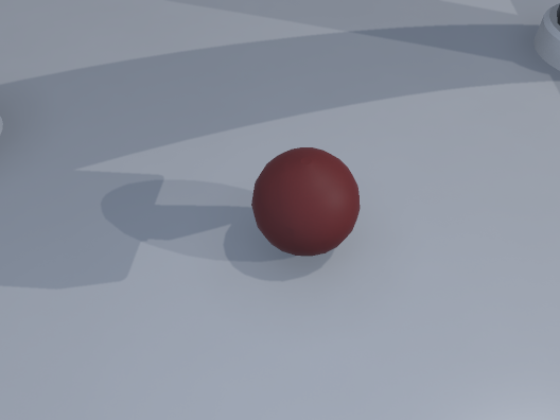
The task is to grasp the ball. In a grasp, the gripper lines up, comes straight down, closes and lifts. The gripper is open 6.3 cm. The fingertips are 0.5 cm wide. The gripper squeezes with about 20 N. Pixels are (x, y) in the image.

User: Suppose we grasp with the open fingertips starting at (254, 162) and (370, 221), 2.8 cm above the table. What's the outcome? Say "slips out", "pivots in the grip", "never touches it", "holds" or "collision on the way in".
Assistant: holds
